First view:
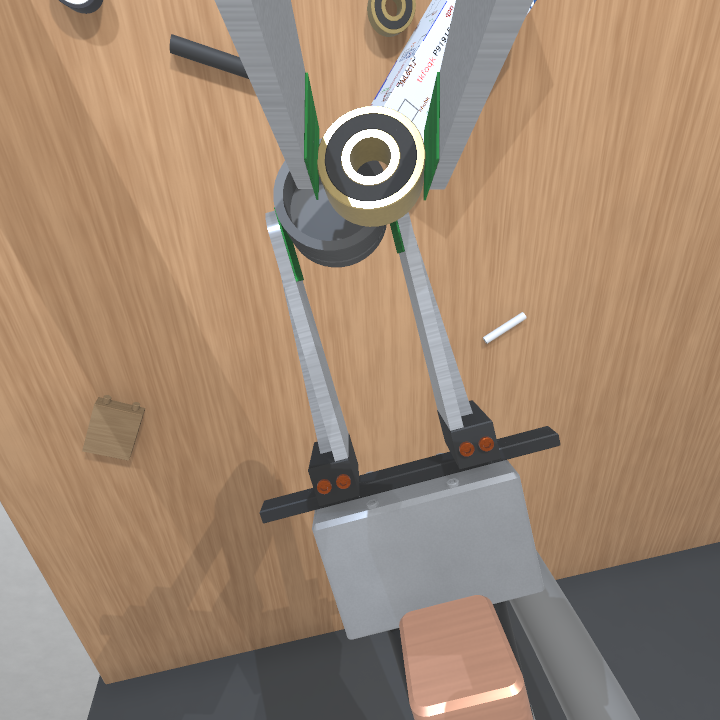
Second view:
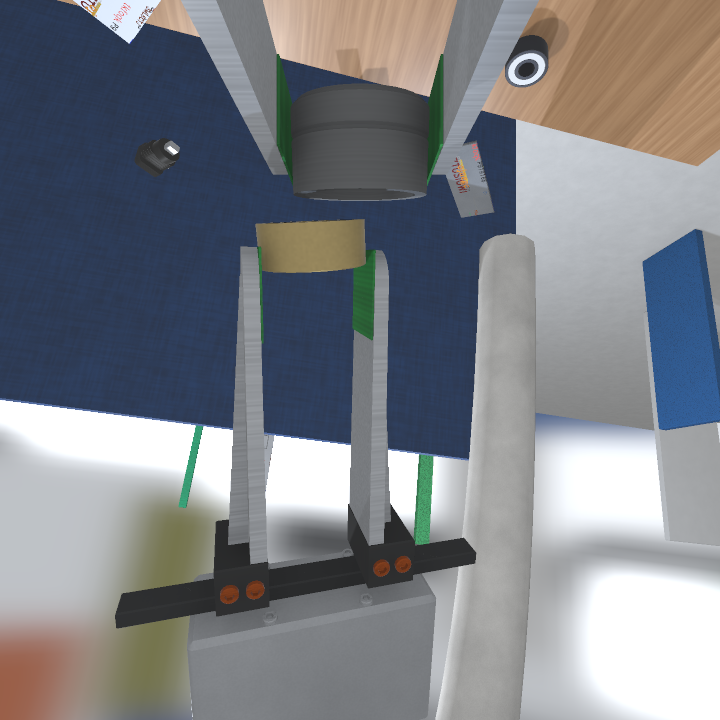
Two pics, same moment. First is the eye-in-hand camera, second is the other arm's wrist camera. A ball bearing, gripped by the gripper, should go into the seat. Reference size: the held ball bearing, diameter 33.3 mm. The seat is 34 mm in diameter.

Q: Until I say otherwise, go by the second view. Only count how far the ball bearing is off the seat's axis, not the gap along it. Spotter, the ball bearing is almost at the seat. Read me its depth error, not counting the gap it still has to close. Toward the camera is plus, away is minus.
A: +1.8 mm
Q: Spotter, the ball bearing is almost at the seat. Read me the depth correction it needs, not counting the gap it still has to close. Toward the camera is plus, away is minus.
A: -1.8 mm
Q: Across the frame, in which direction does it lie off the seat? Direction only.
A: left
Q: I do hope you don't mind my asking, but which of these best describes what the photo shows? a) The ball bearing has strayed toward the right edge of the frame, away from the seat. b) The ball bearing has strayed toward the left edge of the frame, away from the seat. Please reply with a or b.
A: b
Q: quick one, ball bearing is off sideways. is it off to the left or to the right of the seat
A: to the left
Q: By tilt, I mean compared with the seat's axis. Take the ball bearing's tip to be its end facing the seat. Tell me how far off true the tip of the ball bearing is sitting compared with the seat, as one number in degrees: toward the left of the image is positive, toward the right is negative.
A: 2.5°
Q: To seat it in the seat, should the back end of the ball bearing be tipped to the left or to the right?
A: left
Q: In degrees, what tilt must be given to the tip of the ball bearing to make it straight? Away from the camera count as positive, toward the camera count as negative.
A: +3.0°
